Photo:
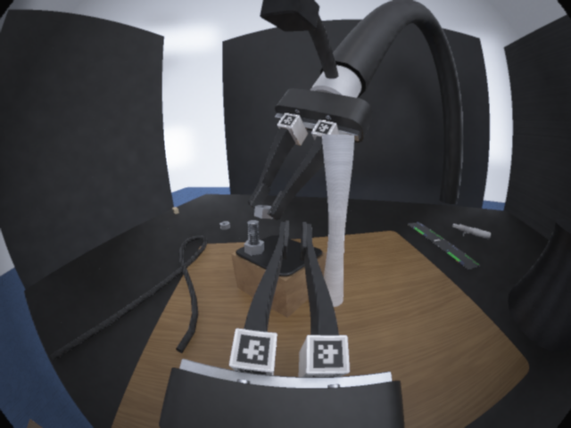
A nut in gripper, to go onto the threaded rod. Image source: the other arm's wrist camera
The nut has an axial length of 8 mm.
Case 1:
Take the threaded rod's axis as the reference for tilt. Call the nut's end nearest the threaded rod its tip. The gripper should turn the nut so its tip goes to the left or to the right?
So the tip goes to the right.
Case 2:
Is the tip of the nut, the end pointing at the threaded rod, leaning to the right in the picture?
No
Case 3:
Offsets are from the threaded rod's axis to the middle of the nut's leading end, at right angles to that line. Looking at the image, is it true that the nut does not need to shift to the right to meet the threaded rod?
Yes
